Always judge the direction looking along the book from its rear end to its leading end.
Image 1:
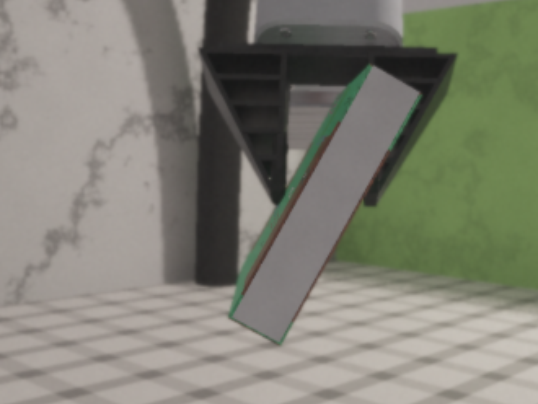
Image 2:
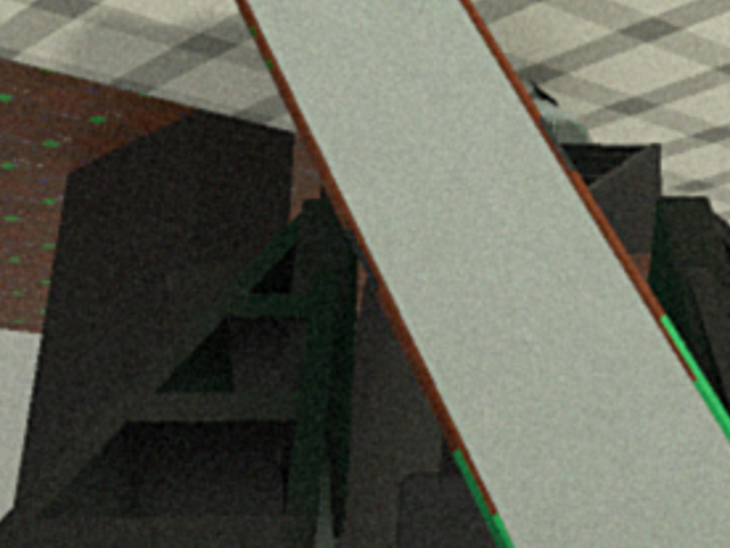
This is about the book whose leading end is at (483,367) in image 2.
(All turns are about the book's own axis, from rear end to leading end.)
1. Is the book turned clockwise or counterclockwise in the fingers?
Counterclockwise
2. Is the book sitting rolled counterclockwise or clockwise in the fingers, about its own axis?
Counterclockwise
